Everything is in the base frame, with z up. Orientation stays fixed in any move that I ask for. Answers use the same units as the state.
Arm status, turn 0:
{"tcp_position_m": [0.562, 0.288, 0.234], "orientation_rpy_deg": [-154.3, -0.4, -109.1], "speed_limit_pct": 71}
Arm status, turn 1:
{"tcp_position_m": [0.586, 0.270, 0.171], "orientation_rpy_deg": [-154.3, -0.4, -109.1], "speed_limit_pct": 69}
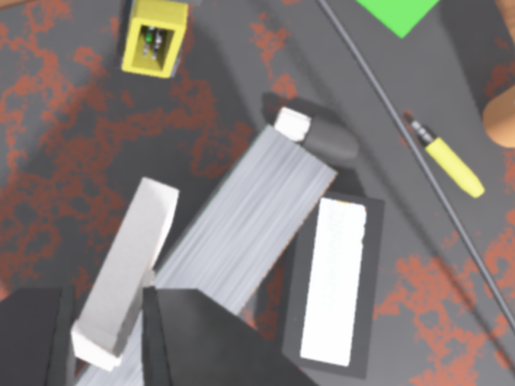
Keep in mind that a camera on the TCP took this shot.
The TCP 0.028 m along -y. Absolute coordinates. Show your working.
Now at [0.586, 0.270, 0.171]
Move by [0.000, -0.028, 0.000]
x: 0.586 + 0.000 = 0.586
y: 0.270 - 0.028 = 0.242
z: 0.171 + 0.000 = 0.171
Final answer: [0.586, 0.242, 0.171]
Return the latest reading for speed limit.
69%
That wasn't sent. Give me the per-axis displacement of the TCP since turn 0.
[0.024, -0.018, -0.063]
